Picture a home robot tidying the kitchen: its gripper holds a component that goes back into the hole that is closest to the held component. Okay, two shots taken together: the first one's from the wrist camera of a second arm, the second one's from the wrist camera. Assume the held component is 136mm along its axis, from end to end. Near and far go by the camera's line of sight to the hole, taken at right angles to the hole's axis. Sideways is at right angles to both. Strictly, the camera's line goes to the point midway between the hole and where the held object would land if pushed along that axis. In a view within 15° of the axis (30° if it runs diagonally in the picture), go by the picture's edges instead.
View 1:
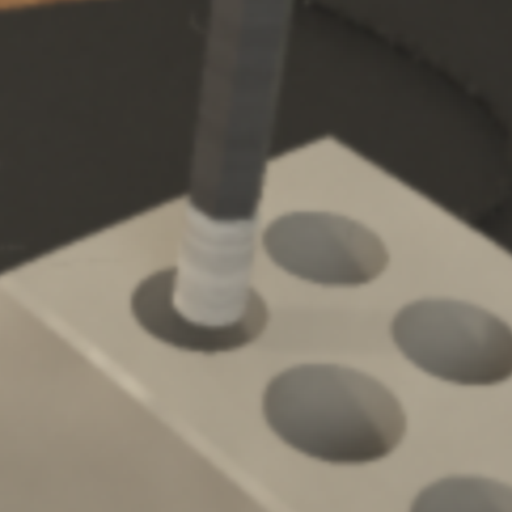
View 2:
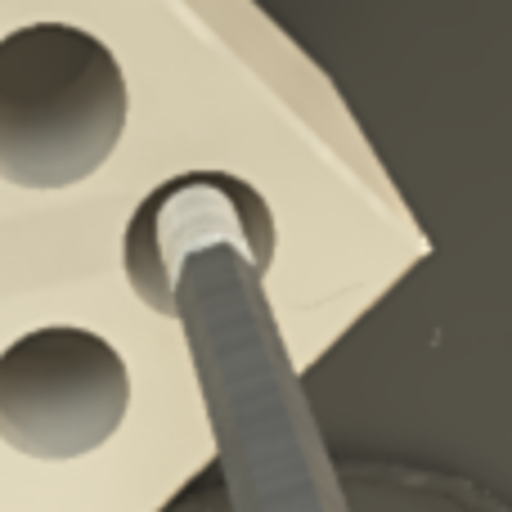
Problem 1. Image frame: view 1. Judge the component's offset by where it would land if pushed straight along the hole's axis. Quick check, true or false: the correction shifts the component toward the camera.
False

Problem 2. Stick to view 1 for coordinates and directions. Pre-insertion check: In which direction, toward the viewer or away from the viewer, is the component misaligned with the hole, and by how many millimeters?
Toward the viewer, 3.3 mm

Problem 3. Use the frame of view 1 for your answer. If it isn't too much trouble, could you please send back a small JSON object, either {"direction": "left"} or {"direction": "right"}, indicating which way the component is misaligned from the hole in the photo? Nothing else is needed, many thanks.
{"direction": "right"}
